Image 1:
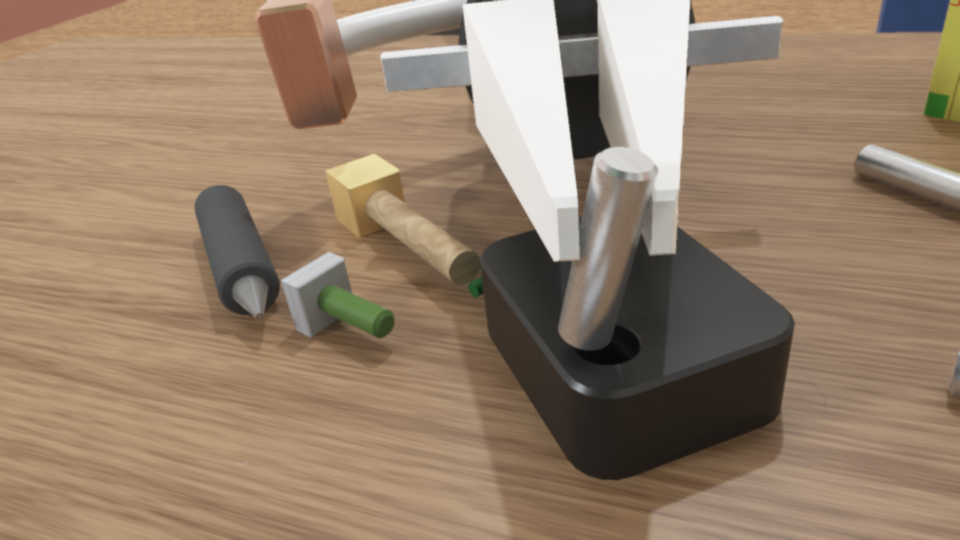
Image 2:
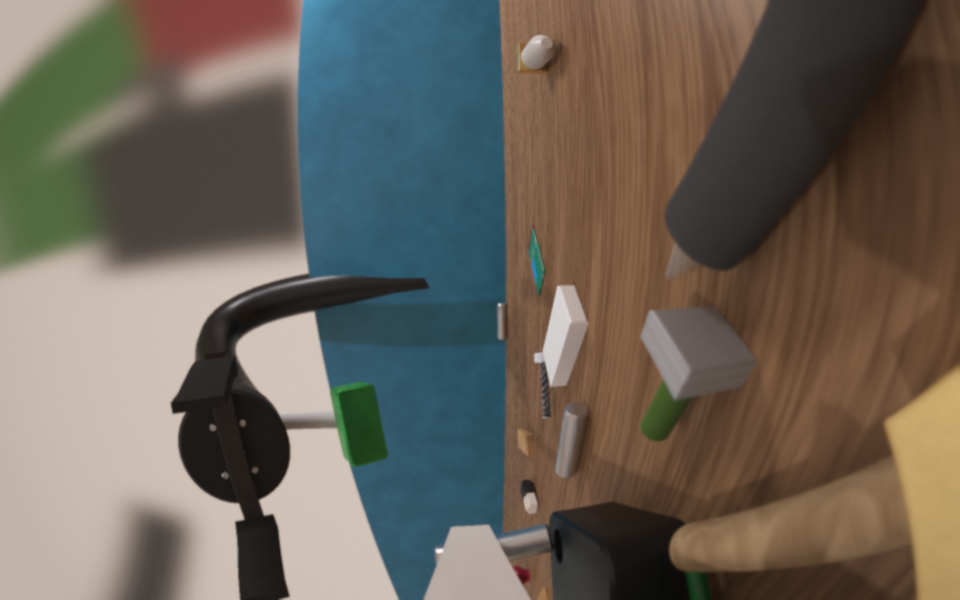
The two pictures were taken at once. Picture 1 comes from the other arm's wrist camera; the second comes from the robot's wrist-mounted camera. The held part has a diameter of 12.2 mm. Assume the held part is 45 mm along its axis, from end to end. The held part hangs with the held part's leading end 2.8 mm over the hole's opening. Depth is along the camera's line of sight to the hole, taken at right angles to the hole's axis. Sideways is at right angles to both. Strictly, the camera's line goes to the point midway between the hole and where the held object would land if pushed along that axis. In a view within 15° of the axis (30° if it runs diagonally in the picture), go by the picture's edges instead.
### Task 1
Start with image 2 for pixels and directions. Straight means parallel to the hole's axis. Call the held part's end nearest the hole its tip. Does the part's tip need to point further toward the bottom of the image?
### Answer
Yes

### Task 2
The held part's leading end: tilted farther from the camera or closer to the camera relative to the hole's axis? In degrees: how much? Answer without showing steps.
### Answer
10.4° closer

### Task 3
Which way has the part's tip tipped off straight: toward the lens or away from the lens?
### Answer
Toward the lens, by 10.4°.
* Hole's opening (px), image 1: [607, 342]
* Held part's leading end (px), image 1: [583, 334]
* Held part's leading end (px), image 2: [551, 536]
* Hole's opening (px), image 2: [557, 545]
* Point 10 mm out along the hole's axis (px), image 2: [532, 549]
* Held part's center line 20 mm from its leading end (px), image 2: [500, 548]
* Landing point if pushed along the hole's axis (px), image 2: [558, 535]
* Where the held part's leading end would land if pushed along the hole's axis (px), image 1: [584, 344]
